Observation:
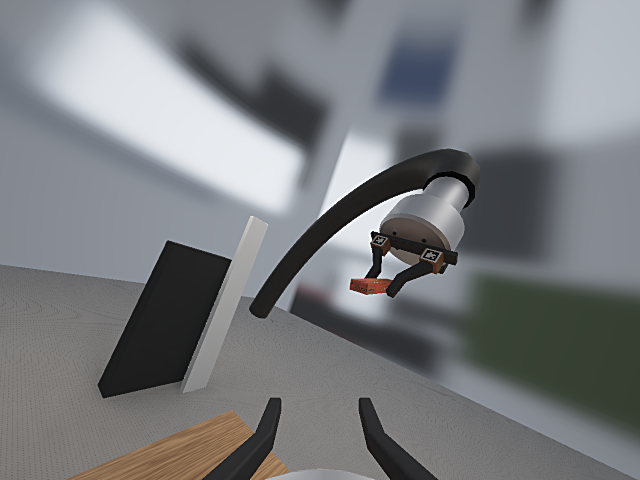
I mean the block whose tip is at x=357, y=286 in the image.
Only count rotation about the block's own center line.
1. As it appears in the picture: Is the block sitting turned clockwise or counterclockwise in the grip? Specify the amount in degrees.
counterclockwise, 9°
